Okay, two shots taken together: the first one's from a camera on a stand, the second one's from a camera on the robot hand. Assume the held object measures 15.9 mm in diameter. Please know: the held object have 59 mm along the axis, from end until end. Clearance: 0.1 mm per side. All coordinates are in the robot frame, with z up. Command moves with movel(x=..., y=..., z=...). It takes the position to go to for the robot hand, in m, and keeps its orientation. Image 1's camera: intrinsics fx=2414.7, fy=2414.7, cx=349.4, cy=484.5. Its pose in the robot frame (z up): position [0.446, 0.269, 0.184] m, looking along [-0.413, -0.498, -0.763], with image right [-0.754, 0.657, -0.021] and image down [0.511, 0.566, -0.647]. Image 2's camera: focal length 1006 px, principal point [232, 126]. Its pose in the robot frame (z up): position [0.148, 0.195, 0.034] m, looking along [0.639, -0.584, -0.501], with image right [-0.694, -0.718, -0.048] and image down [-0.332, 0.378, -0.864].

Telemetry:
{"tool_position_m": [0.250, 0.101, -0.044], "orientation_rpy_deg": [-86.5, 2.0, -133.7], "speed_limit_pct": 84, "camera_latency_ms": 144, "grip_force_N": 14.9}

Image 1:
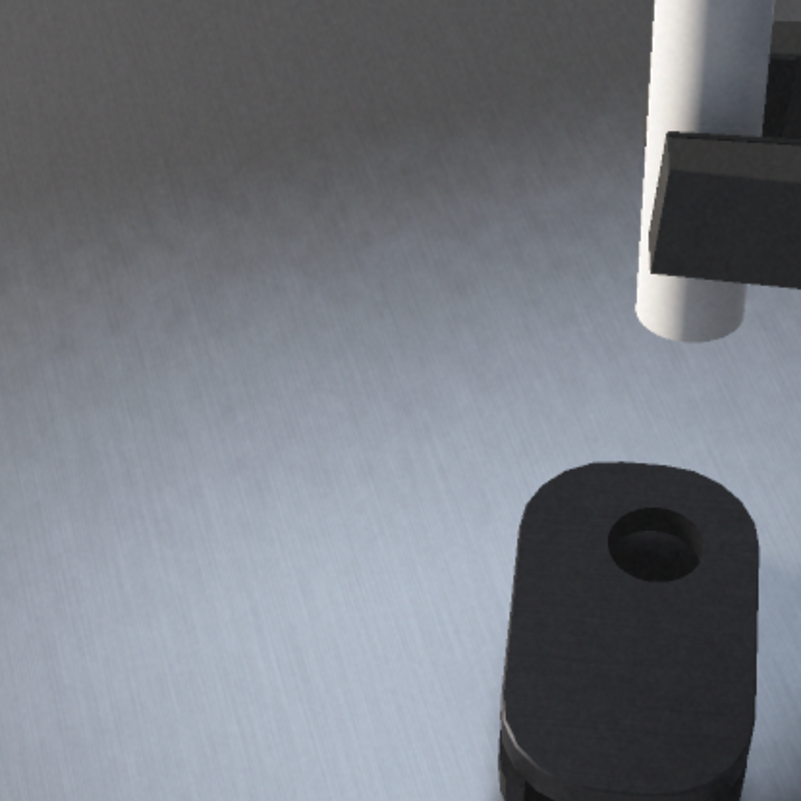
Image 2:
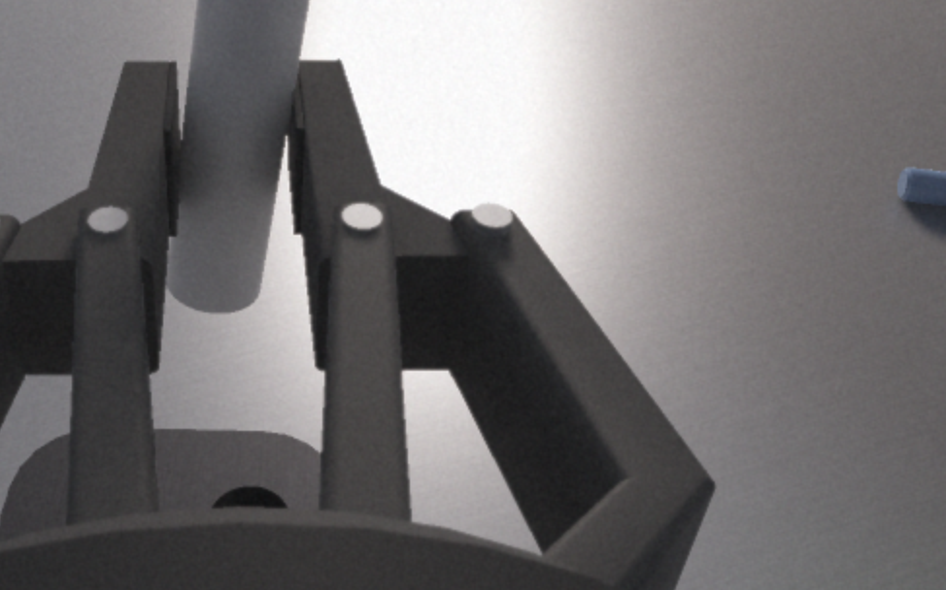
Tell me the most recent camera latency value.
144 ms

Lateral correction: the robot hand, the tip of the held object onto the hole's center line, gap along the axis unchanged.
movel(x=0.248, y=0.098, z=-0.044)

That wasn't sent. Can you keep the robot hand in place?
movel(x=0.250, y=0.101, z=-0.044)
